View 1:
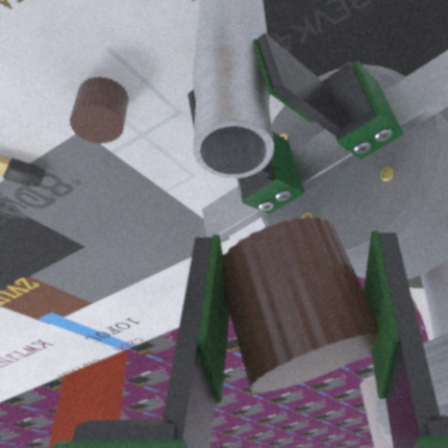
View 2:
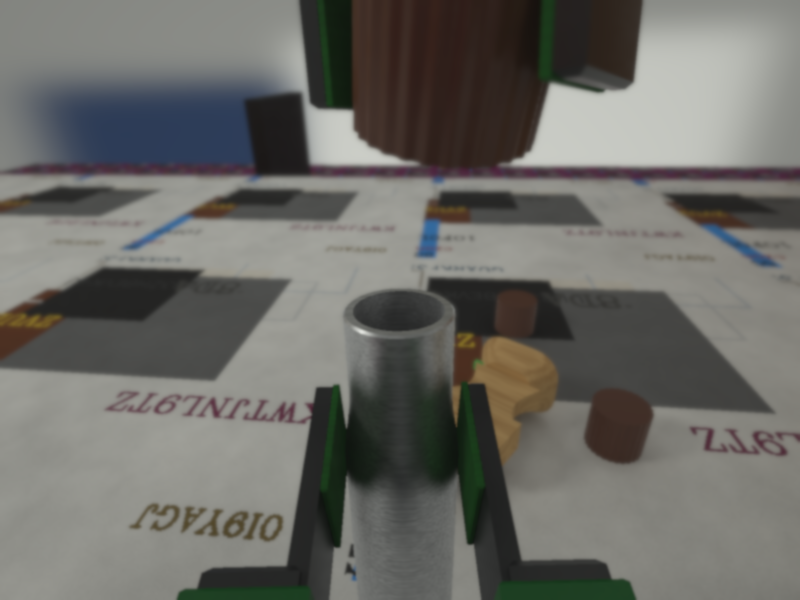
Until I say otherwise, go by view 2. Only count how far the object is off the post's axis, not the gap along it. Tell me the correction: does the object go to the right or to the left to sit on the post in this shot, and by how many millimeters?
To the left, 7.0 millimeters

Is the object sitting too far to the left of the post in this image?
No

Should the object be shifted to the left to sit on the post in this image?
Yes

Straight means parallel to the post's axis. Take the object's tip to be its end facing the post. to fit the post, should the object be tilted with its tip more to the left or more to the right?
right

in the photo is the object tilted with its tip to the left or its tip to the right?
left

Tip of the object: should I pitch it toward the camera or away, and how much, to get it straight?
Toward, 17°

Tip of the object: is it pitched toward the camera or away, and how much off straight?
Away, 17°

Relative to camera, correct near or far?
Far
